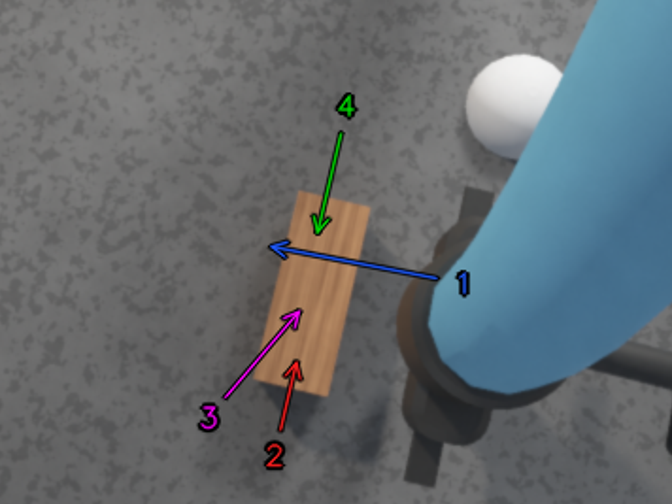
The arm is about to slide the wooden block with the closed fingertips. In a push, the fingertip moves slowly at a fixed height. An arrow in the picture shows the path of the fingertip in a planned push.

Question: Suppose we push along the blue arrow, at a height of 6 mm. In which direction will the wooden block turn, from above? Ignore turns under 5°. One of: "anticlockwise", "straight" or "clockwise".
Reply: anticlockwise
